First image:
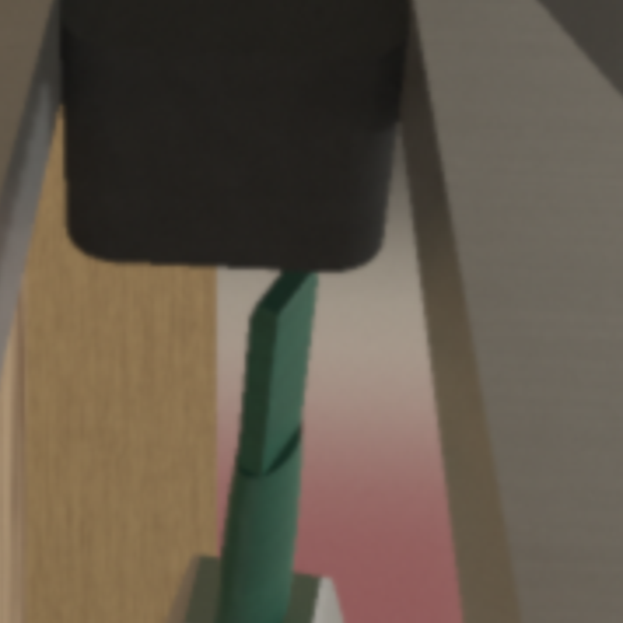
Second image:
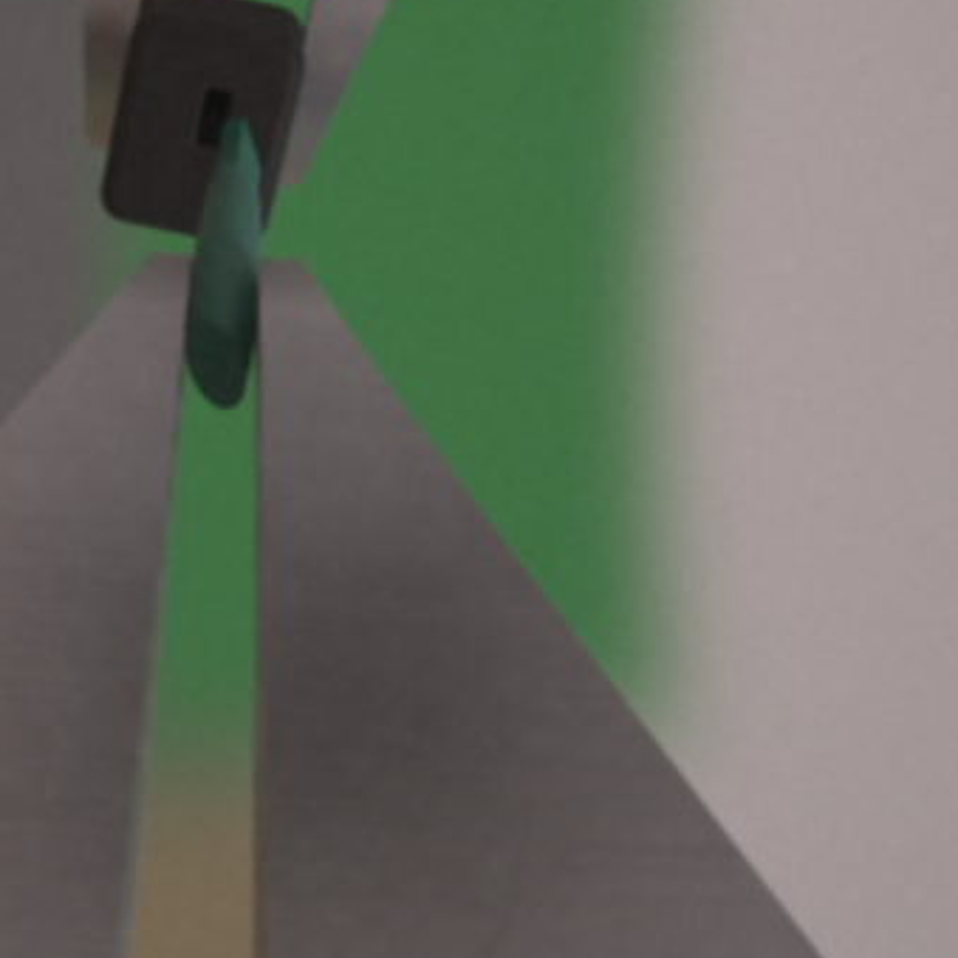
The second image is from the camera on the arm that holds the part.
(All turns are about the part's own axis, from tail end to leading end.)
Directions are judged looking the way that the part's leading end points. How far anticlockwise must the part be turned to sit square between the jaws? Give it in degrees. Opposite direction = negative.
-20

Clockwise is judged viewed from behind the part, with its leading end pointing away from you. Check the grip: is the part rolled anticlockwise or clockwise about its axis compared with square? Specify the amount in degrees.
Anticlockwise, 20°

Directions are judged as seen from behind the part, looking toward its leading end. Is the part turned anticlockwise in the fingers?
Yes
